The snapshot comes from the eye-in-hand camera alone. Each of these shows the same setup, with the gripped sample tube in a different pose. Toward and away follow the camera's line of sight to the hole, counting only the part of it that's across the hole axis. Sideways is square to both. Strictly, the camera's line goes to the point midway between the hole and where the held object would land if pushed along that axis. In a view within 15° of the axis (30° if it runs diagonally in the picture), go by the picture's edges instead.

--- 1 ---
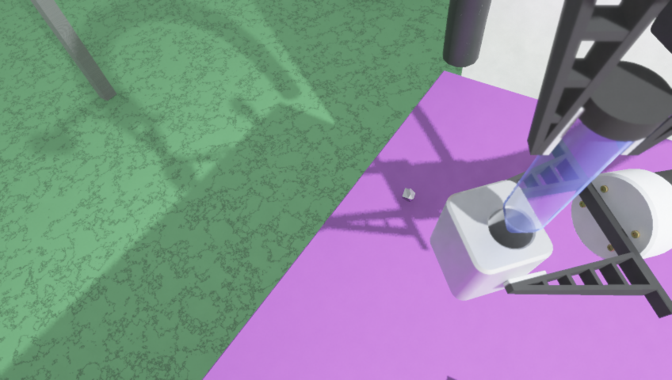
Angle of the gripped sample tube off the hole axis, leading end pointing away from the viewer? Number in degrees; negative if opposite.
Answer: 0
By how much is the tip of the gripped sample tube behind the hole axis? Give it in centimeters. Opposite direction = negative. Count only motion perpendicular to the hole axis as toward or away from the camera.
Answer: -0.03
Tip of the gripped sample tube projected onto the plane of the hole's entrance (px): (511, 228)

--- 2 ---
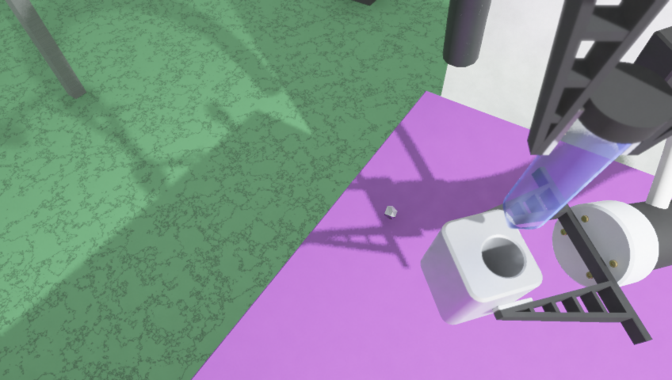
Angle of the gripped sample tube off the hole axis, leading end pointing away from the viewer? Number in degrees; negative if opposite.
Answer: 5
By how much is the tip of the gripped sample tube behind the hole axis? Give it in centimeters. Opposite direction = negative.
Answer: 0.82
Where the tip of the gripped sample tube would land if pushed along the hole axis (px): (500, 235)

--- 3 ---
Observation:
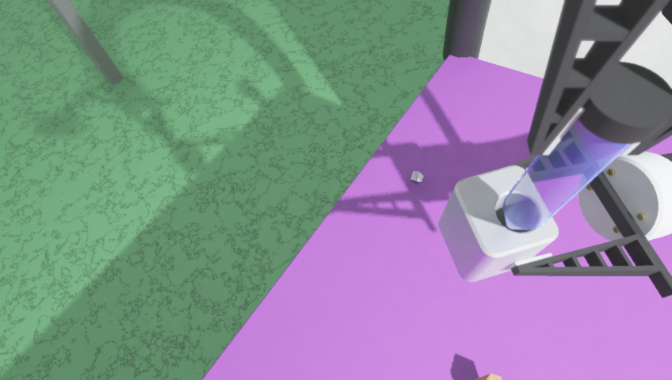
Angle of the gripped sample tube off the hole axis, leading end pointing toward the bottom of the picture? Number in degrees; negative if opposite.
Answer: 1
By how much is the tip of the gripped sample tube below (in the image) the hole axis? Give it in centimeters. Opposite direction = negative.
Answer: 0.82
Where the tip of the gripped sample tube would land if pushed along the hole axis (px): (509, 226)

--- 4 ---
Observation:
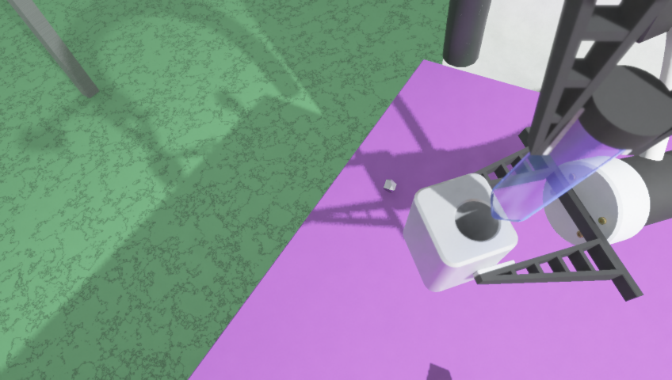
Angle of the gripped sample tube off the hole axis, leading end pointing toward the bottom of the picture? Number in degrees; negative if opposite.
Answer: -4
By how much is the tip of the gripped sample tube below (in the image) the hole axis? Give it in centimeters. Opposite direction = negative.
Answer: -0.20
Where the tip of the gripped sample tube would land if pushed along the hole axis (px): (494, 216)

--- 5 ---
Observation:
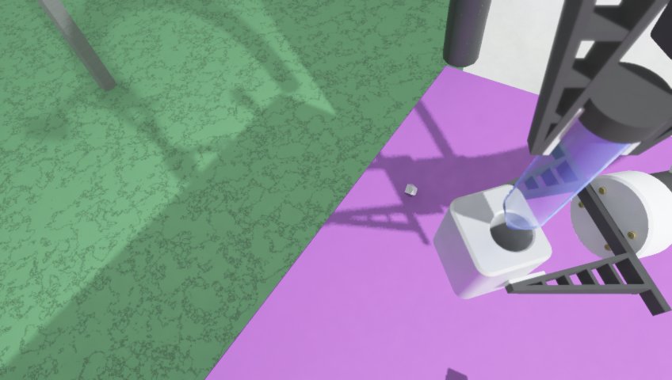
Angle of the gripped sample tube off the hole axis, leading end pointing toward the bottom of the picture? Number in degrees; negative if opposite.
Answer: 0
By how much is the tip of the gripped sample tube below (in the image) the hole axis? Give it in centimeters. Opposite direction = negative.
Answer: 0.02
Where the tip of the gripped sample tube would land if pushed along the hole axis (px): (505, 231)
